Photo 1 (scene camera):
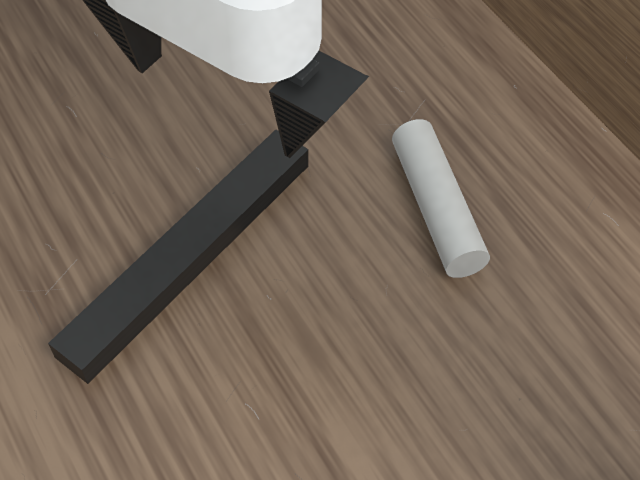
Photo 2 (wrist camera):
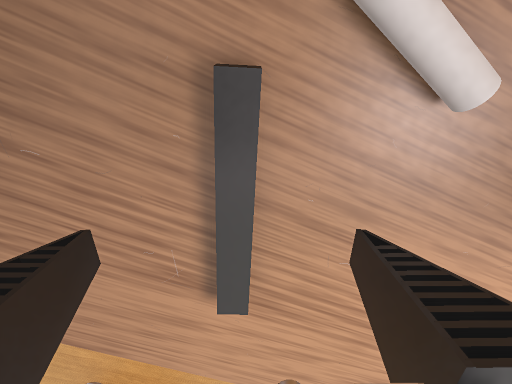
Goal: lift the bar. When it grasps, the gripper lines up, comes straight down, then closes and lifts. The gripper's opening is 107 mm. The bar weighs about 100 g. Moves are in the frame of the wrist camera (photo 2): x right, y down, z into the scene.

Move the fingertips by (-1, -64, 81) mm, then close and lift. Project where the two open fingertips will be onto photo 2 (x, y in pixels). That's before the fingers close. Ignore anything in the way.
(159, 132) and (312, 133)

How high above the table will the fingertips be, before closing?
7 mm

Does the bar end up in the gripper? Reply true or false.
true
